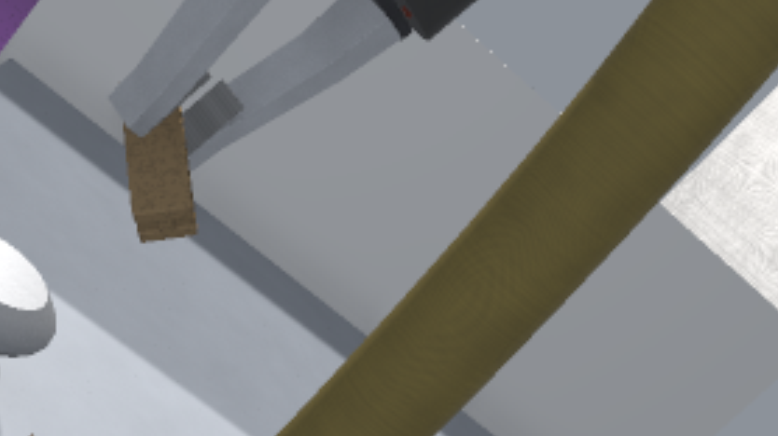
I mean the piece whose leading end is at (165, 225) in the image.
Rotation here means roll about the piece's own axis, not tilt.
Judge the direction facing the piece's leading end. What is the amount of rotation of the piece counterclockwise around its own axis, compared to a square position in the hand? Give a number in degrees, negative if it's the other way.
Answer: -23

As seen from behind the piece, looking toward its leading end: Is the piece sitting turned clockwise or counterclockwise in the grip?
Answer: counterclockwise

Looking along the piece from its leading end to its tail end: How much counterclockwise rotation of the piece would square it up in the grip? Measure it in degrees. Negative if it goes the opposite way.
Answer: 23

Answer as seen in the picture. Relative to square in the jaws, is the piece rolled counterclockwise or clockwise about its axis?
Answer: clockwise
